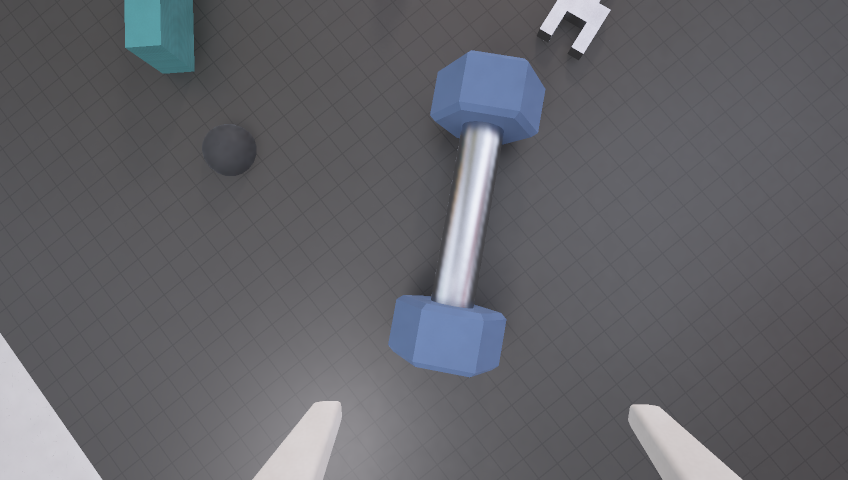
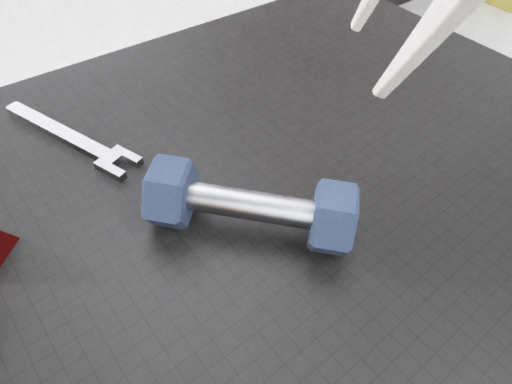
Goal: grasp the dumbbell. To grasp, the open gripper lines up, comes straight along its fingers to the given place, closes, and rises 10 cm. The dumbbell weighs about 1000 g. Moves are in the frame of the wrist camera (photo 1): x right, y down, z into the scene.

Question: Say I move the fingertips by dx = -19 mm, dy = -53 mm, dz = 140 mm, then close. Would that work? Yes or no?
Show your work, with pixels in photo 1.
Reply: Open fingertips: [357, 216] and [472, 215]
Their height above the table: 26 mm
Way in: a finger hits the dumbbell at [474, 224].
Answer: No

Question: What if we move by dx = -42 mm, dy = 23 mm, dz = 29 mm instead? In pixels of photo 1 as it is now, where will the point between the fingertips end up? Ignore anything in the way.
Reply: [328, 449]

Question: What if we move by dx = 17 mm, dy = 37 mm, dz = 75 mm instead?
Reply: [499, 426]
